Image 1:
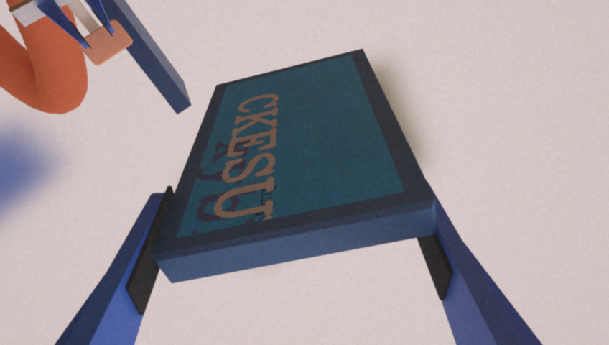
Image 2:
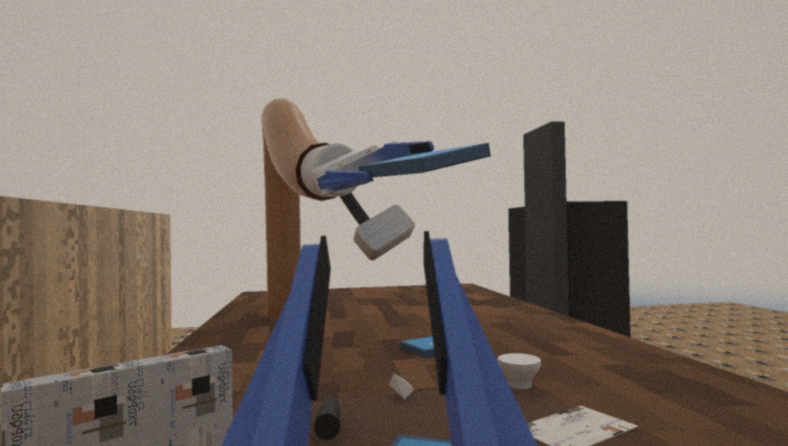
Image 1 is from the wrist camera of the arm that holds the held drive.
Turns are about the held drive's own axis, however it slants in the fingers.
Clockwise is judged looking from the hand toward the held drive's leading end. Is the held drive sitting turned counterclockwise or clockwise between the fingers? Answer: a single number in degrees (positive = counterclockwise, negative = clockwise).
12
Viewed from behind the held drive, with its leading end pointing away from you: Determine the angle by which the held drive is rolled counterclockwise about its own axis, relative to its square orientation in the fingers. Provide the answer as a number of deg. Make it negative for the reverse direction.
12
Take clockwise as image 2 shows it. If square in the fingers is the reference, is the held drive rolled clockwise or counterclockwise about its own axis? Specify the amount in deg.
Clockwise, 12°
